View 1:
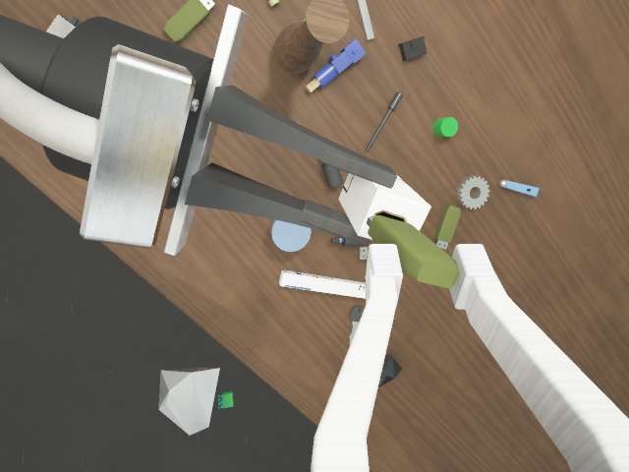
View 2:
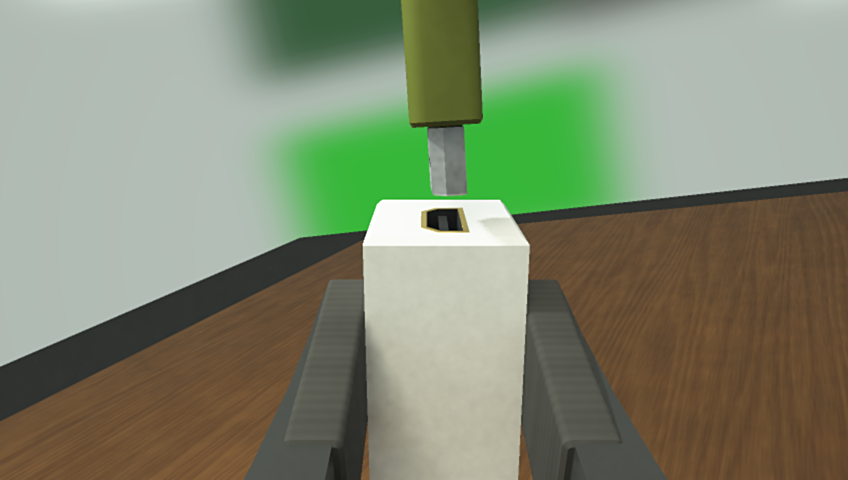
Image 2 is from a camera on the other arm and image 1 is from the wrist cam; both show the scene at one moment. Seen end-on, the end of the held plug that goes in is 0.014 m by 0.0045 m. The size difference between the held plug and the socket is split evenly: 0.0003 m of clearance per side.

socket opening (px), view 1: [390, 220]
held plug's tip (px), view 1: [382, 222]
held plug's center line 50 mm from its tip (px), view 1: [438, 275]
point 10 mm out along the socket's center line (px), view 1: [397, 229]
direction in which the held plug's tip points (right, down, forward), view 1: [-0.21, -0.37, 0.91]
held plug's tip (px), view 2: [447, 190]
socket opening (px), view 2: [443, 219]
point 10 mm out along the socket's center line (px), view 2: [443, 153]
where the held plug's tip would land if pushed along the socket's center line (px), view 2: [446, 228]
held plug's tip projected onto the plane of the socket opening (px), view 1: [378, 217]

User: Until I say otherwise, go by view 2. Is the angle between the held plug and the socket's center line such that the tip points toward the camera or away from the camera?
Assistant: toward

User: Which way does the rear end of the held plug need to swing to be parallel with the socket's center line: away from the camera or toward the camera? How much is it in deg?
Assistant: toward, 4°

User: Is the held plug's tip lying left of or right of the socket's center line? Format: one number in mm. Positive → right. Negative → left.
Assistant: 0.5

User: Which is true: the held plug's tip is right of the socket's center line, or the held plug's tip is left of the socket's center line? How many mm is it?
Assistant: right, 0.5 mm

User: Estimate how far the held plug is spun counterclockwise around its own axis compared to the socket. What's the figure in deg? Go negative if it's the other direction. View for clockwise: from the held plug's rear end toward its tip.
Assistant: 1

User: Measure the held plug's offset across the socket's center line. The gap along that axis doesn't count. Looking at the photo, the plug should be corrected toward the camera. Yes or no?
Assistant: No

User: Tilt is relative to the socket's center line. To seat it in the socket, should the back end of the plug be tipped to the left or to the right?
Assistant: right

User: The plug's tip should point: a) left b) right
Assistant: a
